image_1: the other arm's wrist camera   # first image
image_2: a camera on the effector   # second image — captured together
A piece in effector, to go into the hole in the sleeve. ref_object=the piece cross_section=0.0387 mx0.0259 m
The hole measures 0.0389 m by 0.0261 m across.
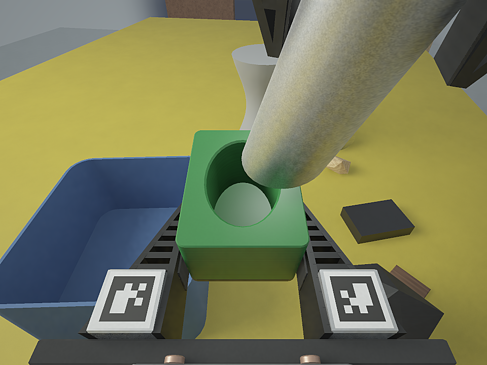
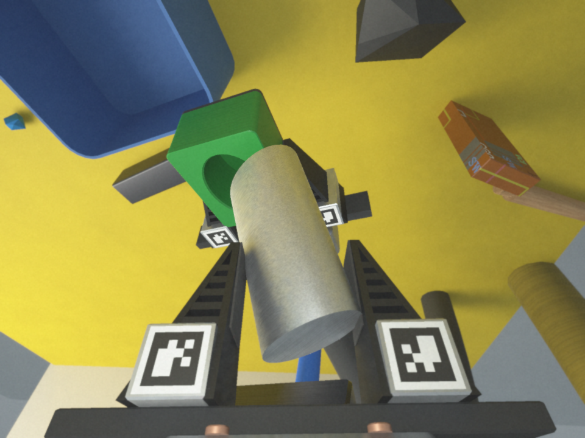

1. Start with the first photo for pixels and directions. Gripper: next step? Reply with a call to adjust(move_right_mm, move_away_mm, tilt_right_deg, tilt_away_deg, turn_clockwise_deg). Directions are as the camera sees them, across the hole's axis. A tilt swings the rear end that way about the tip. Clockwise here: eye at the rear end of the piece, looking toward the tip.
adjust(-15.2, -7.9, -15, 4, -49)
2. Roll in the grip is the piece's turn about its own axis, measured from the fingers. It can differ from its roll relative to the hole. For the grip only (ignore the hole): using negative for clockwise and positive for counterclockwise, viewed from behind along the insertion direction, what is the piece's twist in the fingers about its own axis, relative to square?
-32°
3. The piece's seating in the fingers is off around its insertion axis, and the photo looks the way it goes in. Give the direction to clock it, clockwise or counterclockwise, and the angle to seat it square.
counterclockwise, 32°
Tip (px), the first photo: (288, 152)
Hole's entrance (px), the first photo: (242, 177)
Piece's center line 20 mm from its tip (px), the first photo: (314, 109)
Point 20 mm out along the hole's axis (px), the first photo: (242, 134)
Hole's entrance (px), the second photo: (237, 187)
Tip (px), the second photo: (264, 181)
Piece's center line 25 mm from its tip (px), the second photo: (278, 228)
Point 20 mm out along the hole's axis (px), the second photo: (232, 222)
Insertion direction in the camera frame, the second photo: [0.01, -0.79, 0.61]
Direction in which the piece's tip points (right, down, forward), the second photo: [-0.26, -0.77, 0.58]
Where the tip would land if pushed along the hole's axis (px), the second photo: (265, 170)
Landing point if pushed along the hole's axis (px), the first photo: (285, 165)
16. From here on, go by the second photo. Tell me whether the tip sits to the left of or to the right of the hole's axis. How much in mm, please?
11 mm right
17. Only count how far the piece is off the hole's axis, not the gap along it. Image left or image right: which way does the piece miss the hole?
Image right
